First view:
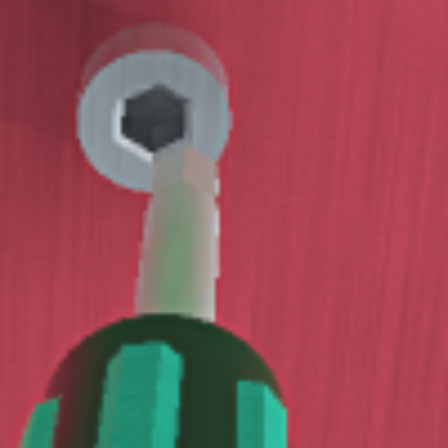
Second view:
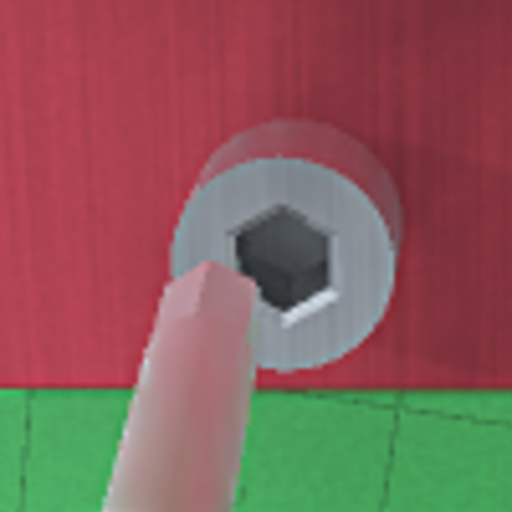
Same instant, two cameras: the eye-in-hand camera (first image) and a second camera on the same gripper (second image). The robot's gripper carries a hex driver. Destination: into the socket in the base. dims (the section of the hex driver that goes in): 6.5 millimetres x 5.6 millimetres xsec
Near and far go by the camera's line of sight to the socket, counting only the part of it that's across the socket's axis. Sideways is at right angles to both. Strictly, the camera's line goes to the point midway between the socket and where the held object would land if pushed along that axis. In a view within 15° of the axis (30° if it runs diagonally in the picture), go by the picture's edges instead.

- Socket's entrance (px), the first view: [153, 122]
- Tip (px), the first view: [186, 176]
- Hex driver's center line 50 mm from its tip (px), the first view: [164, 423]
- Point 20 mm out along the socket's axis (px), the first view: [153, 198]
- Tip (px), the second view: [213, 306]
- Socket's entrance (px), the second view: [282, 265]
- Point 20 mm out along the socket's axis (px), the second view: [247, 379]
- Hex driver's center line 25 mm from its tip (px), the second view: [176, 471]
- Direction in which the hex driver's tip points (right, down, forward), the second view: [-0.12, -0.38, 0.92]
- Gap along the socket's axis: 11 mm
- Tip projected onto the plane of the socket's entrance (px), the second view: [235, 247]
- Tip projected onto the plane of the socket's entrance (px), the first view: [184, 135]
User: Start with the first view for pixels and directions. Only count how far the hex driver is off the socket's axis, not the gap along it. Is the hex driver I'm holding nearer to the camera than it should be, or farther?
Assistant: It's farther than it should be.
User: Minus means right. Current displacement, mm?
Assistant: -3 mm
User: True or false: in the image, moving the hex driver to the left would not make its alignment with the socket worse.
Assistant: True
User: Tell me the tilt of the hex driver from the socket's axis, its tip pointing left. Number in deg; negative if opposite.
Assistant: -3
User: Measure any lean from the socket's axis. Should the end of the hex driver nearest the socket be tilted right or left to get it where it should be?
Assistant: left
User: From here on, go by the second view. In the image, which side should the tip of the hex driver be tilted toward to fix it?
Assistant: Right
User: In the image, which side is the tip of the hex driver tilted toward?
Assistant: Left
